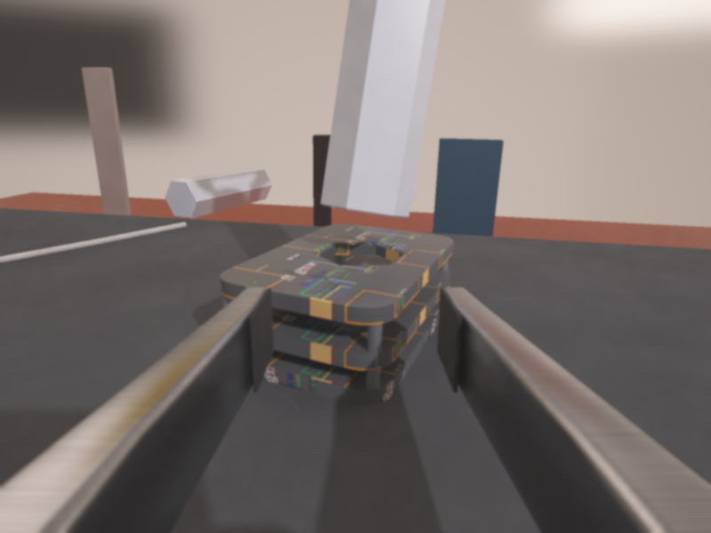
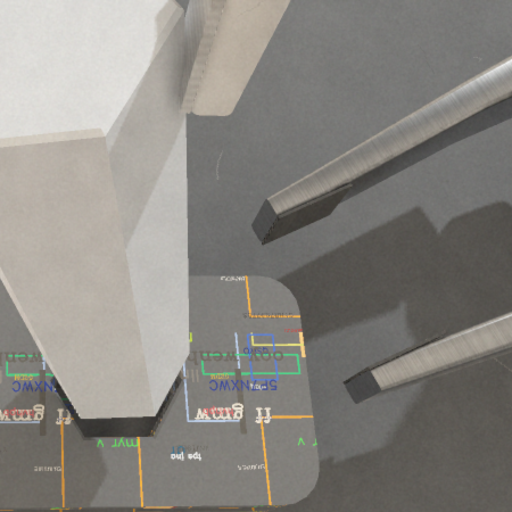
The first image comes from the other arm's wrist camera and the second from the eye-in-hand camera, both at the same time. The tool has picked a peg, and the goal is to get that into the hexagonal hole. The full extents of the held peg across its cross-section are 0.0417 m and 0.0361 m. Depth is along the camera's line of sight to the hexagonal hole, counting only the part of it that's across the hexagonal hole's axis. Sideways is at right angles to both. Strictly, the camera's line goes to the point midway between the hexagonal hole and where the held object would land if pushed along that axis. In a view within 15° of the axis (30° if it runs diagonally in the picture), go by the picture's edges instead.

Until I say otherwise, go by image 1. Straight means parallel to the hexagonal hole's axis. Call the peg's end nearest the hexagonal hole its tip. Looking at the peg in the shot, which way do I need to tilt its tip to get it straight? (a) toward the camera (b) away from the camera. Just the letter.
b

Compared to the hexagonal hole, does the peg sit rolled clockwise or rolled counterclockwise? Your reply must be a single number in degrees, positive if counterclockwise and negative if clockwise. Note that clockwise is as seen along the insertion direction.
-1

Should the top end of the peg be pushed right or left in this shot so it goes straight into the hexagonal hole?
Left.

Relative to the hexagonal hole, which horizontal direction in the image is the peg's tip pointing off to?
Left

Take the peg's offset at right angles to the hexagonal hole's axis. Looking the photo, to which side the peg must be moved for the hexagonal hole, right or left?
Left

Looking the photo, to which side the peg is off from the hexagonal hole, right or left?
Right

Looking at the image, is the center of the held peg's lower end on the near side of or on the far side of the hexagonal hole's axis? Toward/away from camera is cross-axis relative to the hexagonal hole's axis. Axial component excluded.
Far side

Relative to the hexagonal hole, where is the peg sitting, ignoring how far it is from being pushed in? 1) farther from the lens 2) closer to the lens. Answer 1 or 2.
1
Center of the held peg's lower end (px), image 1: x=365, y=211
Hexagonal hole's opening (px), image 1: x=359, y=252
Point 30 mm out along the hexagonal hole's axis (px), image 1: x=361, y=189
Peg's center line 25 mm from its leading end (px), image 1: x=373, y=157
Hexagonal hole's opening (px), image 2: x=116, y=379
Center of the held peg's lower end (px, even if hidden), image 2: x=116, y=358
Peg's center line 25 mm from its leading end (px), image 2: x=107, y=325
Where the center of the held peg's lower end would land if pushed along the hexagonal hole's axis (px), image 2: x=109, y=376
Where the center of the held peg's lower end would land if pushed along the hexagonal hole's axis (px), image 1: x=363, y=252
